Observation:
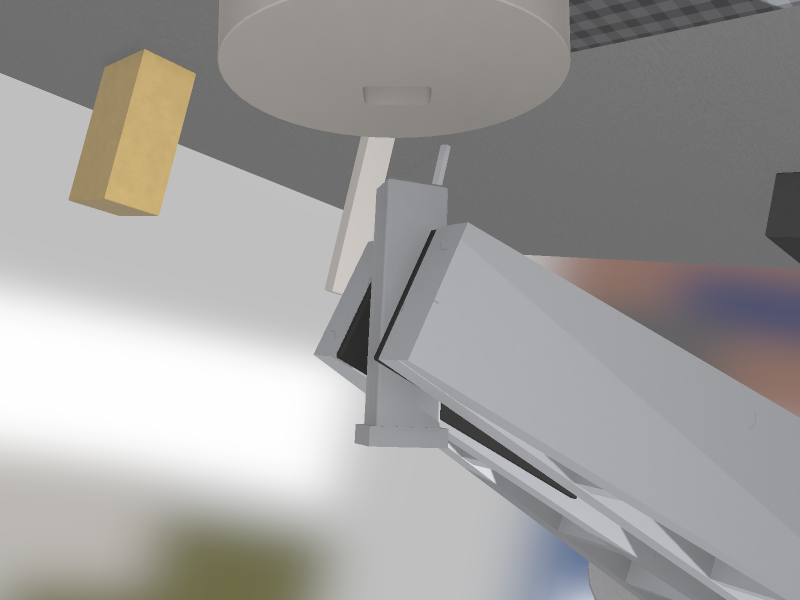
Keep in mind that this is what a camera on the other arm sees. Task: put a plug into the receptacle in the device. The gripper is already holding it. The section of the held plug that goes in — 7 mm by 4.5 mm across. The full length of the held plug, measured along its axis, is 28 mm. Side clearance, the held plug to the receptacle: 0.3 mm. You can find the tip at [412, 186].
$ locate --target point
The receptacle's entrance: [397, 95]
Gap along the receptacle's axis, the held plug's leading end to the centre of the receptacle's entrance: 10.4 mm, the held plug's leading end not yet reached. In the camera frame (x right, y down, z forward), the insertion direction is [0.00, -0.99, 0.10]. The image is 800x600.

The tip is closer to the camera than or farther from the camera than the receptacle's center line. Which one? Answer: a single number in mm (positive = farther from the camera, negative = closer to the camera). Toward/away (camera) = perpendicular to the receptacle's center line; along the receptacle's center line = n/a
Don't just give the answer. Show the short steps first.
Tip at [412, 186], receptacle at [397, 95]
Gap along the axis ≈ 10.4 mm
Pushed straight in, it lands at [411, 95]
Its miss has a component of 0.0 px closer to the camera
Scale that way ≈ 3.58 px/mm
Offset = 0.0 / 3.58 = 0.0 mm
=> 0.0
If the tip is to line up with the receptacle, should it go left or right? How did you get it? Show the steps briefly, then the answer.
Tip at [412, 186], receptacle at [397, 95]
Gap along the axis ≈ 10.4 mm
Pushed straight in, it lands at [411, 95]
Its miss has a component of 14.7 px right
Scale that way ≈ 8.95 px/mm
Offset = 14.7 / 8.95 = 1.6 mm
=> left
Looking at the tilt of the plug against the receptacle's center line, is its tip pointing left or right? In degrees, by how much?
right, 3 degrees
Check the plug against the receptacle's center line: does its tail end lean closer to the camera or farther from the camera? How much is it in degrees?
closer, 3 degrees
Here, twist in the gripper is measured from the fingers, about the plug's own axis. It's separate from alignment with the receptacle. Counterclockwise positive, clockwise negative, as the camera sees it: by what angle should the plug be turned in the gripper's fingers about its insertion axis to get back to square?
-15°
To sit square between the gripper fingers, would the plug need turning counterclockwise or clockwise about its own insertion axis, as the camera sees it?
Clockwise
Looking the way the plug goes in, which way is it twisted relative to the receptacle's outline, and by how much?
Clockwise, 20°
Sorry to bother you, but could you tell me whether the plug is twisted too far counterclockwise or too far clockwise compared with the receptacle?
Clockwise
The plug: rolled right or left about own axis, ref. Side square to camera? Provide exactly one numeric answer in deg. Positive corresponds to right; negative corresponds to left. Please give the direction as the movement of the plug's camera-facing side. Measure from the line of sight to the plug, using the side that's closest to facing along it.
20
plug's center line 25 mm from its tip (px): [401, 416]
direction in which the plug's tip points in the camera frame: [0.04, -0.99, 0.16]
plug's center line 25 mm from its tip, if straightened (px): [412, 416]
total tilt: 4 degrees
